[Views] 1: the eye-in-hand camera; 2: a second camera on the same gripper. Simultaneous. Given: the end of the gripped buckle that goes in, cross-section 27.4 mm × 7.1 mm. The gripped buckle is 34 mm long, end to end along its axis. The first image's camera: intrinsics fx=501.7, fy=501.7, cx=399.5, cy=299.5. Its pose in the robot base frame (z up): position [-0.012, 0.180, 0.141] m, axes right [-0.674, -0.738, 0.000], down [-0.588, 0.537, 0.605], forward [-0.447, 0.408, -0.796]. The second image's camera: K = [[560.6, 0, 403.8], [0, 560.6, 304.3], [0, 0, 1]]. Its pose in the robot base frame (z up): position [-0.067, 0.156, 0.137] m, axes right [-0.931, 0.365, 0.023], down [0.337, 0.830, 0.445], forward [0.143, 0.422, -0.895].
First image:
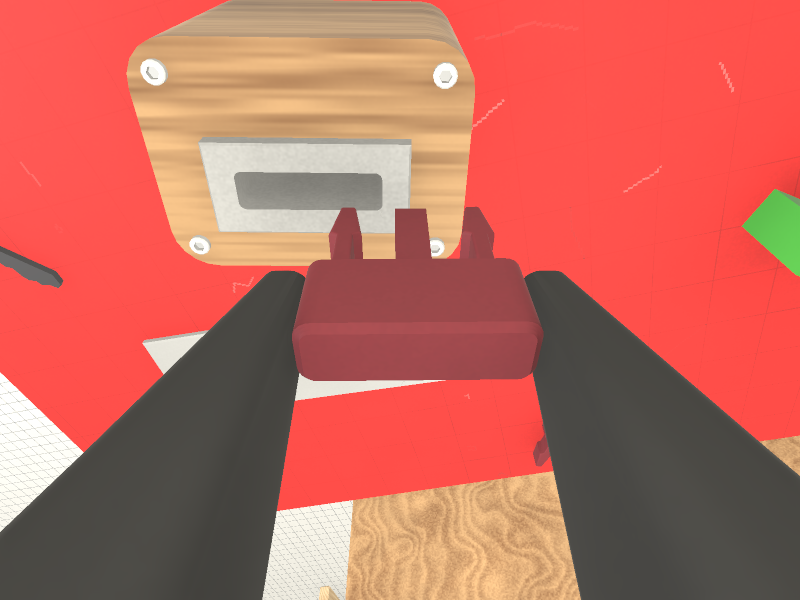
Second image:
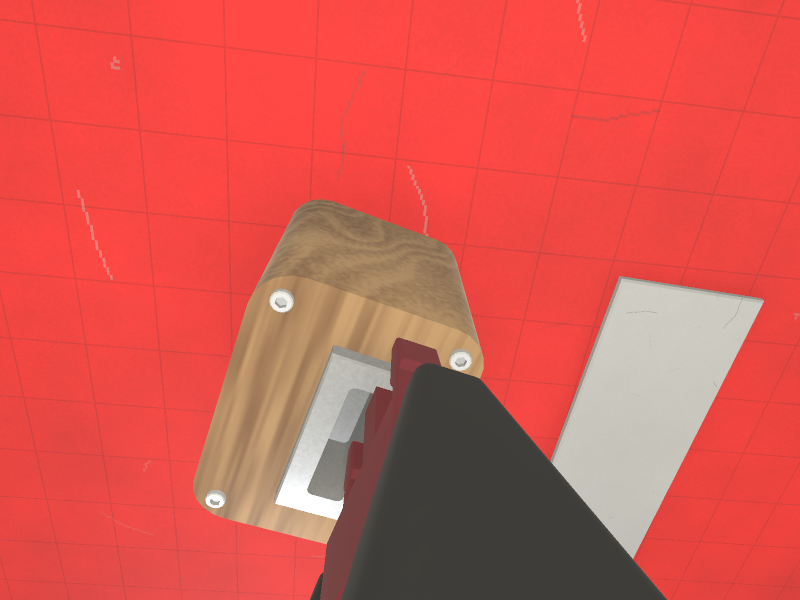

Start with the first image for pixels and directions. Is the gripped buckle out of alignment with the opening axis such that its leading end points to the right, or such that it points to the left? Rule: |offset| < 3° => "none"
none
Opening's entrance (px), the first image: (309, 191)
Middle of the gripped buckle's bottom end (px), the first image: (410, 224)
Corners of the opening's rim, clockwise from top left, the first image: (232, 171), (382, 173), (382, 210), (240, 209)
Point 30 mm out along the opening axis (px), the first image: (279, 281)
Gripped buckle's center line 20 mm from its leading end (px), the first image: (413, 290)
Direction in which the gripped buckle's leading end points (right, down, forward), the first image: [-0.01, -0.61, 0.80]
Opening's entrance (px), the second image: (345, 447)
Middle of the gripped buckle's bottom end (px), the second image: (390, 403)
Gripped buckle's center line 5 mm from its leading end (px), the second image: (390, 421)
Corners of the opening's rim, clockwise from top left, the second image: (350, 386), (389, 398), (341, 502), (305, 492)
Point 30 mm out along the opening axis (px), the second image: (331, 584)
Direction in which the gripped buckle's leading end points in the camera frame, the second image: [-0.03, -0.43, 0.90]
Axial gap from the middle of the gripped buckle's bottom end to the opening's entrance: 9 mm
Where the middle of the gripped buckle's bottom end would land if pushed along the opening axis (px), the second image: (390, 373)
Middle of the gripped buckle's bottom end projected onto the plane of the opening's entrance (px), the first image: (409, 202)

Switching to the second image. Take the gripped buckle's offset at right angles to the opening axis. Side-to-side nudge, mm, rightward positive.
-8 mm

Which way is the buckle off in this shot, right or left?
It's off to the right.
